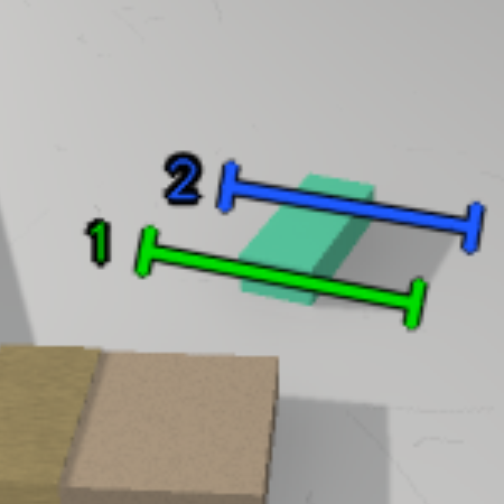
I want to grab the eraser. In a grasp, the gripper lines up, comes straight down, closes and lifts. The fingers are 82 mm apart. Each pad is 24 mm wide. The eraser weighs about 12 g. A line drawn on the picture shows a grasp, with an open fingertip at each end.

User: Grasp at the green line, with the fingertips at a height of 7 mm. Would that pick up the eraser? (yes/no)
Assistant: yes
